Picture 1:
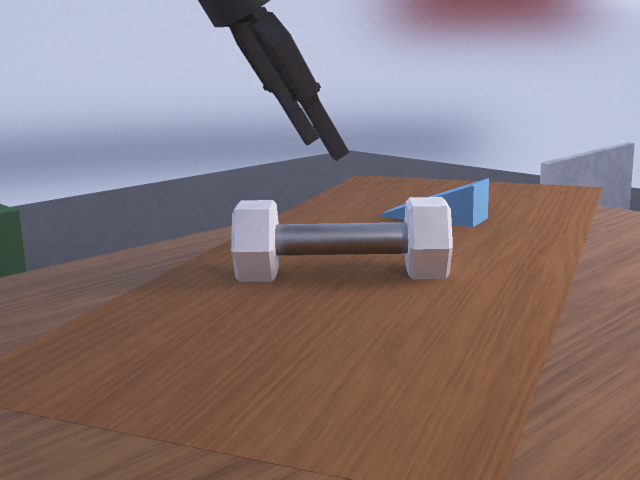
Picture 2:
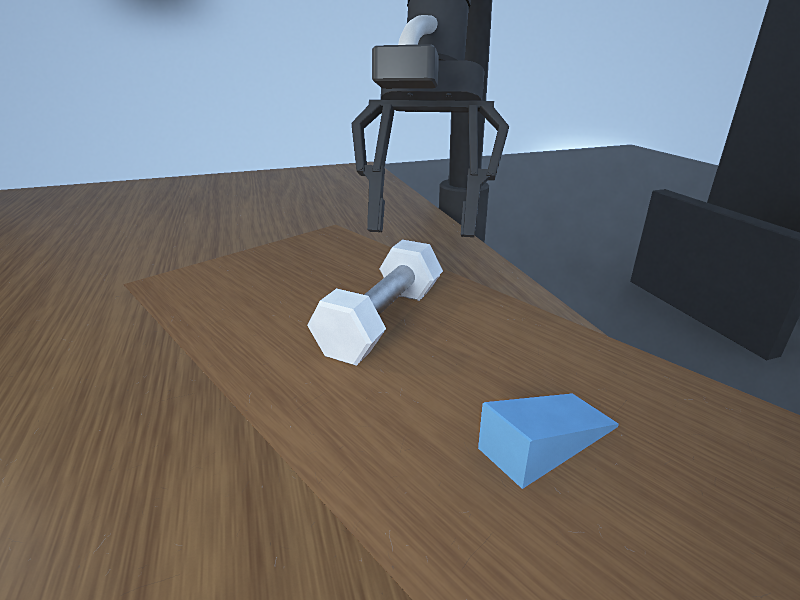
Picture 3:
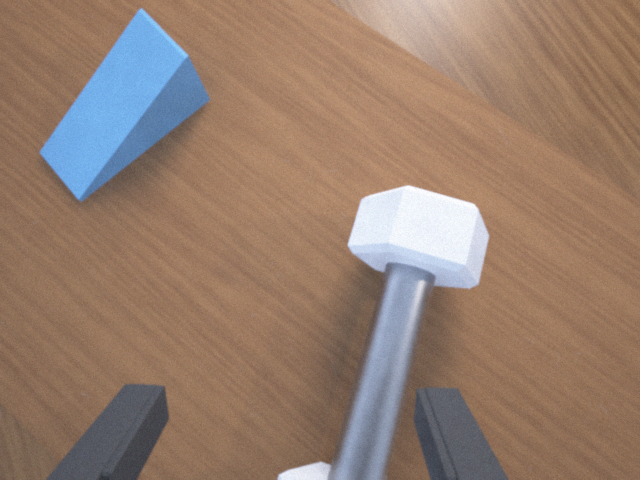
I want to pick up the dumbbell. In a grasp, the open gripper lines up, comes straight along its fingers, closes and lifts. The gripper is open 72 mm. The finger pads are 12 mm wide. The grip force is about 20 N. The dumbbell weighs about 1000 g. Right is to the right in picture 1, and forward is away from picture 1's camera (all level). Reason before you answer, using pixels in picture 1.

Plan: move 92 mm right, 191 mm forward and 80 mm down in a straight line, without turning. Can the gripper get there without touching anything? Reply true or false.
Path of the gripper's tip: (325, 147) to (414, 195)
Height above the table: 93 mm to 13 mm
After 205 mm, a finger hits the wedge at (418, 202).
Answer: false
